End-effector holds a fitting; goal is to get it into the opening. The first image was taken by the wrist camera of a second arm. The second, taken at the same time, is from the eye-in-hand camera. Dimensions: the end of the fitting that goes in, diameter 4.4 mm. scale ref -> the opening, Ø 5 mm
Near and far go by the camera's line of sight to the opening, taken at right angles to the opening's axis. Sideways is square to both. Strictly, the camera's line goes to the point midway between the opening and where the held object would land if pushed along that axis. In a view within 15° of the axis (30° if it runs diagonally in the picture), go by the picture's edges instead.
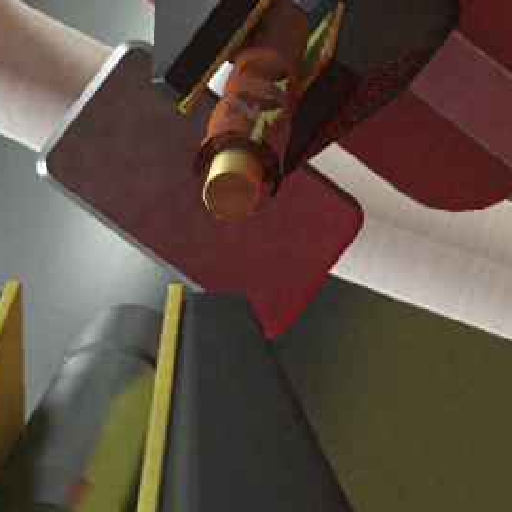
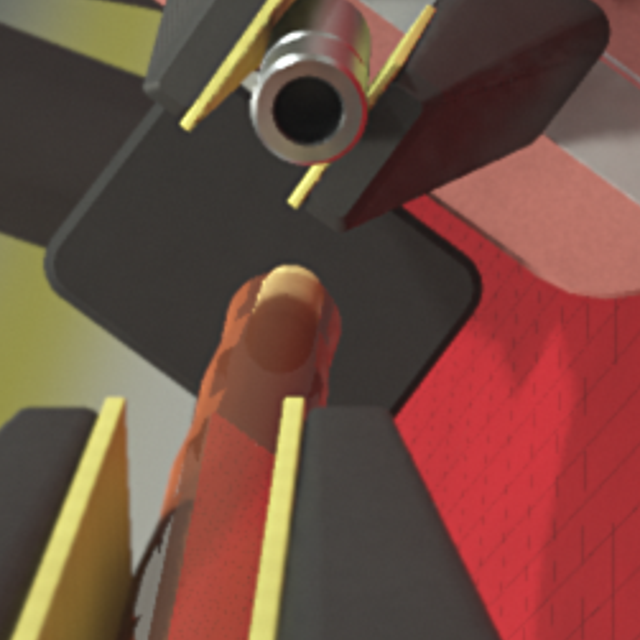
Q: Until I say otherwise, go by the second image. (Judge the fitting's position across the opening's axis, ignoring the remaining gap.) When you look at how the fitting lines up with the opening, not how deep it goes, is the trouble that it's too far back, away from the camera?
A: Yes
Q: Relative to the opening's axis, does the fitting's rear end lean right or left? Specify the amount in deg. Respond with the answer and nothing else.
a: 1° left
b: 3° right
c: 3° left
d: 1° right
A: c
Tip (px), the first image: (230, 195)
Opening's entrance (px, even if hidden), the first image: (135, 357)
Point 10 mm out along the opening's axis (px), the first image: (161, 302)
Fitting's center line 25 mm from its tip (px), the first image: (256, 106)
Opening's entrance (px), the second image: (308, 111)
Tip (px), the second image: (292, 294)
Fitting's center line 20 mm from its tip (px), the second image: (258, 418)
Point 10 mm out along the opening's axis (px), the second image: (302, 149)
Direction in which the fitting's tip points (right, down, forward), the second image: [0.02, -0.29, 0.96]
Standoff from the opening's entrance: 13.5 mm
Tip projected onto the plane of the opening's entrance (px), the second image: (301, 230)
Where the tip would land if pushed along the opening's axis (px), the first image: (203, 258)
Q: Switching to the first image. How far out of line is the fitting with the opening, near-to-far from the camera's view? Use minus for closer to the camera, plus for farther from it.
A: -9.4 mm
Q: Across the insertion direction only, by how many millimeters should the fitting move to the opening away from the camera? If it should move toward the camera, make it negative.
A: +9.4 mm
